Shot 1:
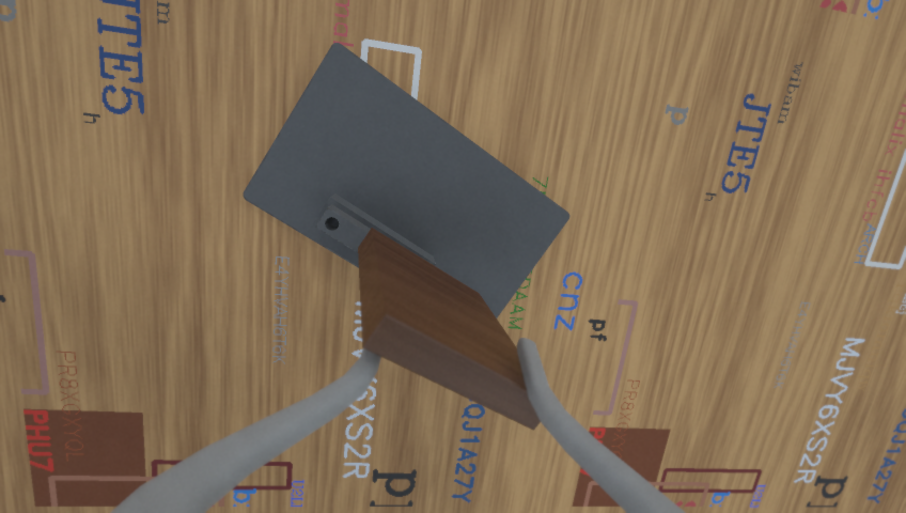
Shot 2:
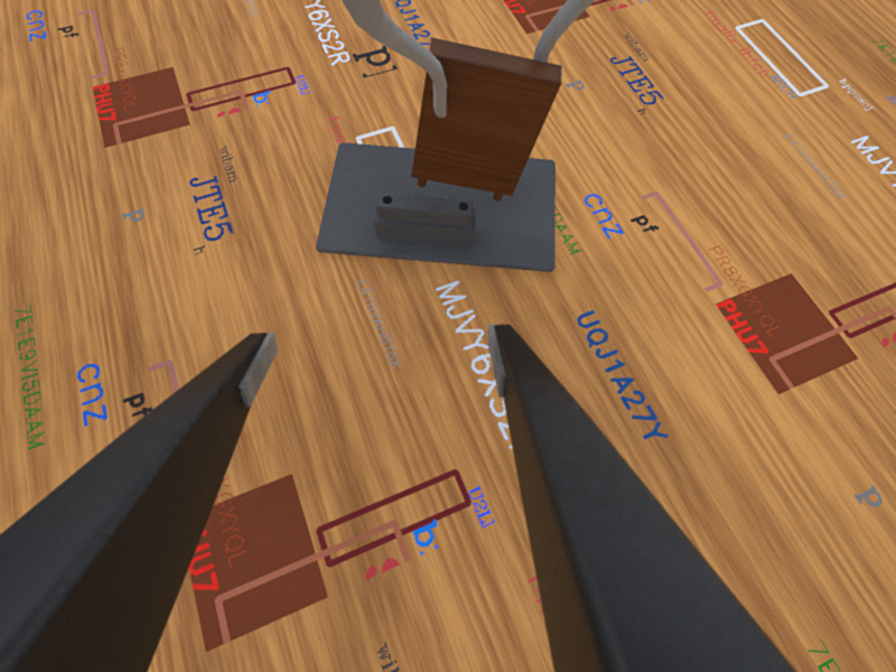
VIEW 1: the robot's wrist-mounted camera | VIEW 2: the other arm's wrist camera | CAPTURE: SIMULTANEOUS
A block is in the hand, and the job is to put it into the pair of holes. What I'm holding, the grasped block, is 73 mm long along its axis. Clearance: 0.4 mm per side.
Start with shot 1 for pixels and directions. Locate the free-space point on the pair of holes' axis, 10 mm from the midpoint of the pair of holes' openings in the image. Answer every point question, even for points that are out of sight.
(373, 256)

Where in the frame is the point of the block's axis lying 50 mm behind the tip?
(445, 327)

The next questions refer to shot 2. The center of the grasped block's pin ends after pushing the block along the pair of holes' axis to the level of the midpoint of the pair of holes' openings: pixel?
(459, 196)

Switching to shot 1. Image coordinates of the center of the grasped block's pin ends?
(418, 262)

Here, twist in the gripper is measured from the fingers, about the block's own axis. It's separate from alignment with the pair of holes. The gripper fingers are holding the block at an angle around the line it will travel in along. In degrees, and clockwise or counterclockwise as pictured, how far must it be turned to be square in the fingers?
24 degrees, counterclockwise

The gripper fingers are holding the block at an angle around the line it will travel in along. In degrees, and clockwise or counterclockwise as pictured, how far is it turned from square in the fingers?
24 degrees, clockwise

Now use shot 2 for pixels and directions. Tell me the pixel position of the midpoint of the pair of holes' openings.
(425, 203)

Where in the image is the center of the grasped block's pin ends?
(459, 191)

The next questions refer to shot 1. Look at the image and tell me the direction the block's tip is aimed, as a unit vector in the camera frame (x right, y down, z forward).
[-0.22, -0.33, 0.92]

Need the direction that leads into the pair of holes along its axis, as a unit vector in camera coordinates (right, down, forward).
[-0.13, -0.24, 0.96]

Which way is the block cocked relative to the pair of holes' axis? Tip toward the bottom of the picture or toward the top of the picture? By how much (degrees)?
Up, 6 deg

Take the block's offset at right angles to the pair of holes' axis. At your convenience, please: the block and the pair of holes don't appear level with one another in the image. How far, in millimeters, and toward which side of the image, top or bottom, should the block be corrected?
Toward the top, 4.4 mm

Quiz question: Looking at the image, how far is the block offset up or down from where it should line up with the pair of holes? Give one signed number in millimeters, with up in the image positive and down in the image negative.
-4.4 mm

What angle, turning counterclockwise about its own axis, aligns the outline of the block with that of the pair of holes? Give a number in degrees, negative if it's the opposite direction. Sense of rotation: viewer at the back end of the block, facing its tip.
+1

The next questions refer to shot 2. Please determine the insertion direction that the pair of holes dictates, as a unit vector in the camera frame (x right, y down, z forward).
[-0.02, 0.41, 0.91]

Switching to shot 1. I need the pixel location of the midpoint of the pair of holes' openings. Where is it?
(374, 250)

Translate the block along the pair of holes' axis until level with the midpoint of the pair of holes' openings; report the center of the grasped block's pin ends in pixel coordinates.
(417, 260)

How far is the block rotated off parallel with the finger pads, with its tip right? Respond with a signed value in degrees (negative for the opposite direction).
-11

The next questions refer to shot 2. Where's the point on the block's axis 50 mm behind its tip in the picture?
(482, 110)

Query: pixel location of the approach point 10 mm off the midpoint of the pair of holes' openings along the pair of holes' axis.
(424, 189)

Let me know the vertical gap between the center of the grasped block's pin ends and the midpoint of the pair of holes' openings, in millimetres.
3.7 mm

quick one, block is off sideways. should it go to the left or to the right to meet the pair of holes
to the left

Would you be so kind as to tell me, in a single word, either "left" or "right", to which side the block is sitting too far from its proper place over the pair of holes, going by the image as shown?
right

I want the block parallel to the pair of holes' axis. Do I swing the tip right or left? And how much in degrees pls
Right, 8 deg

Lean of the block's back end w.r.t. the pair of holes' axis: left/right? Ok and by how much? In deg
Right, 8 deg
